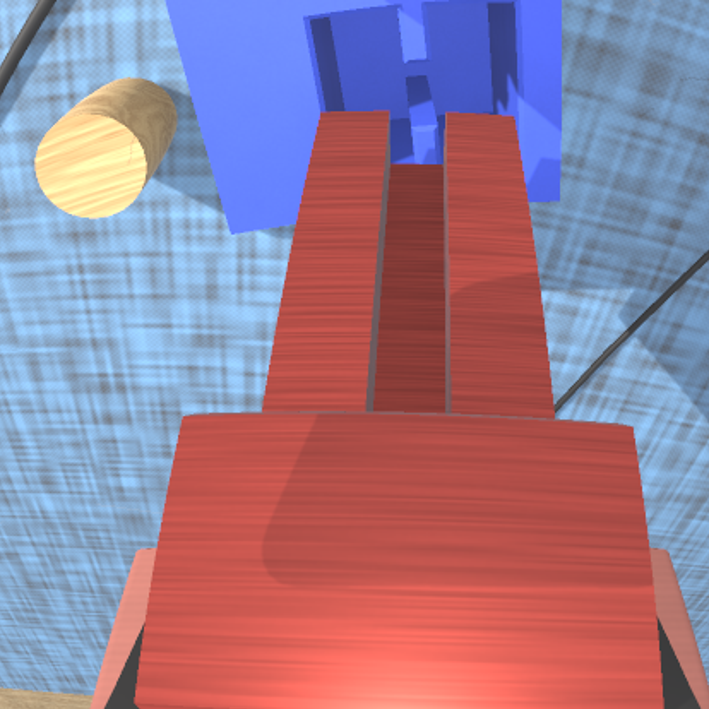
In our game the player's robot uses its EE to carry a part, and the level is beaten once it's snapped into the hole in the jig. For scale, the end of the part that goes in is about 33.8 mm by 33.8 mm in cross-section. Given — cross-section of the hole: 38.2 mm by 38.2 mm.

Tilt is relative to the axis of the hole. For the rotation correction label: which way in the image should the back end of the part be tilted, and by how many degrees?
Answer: Right, 5°

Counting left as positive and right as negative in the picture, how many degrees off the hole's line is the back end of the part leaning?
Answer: 5°

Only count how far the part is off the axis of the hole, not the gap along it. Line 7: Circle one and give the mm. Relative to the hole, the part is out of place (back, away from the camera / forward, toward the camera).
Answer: Back, away from the camera, 14 mm

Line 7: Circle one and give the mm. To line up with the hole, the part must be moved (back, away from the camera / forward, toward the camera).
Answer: Forward, toward the camera, 14 mm

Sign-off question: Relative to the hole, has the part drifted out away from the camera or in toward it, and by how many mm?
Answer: Out away from the camera, 14 mm

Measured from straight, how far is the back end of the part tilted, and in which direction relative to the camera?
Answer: 12°, away from the camera

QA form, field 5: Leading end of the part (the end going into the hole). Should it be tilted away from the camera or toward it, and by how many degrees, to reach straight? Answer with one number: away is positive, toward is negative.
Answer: 12°

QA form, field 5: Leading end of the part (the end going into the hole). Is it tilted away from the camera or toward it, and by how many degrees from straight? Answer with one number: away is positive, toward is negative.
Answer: -12°

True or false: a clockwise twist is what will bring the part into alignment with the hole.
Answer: False

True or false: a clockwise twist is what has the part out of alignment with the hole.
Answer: True

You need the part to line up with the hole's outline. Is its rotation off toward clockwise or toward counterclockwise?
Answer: It's off toward clockwise.

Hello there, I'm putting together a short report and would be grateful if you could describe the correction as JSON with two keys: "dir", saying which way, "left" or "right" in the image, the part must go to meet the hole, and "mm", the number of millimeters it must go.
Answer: {"dir": "right", "mm": 3}
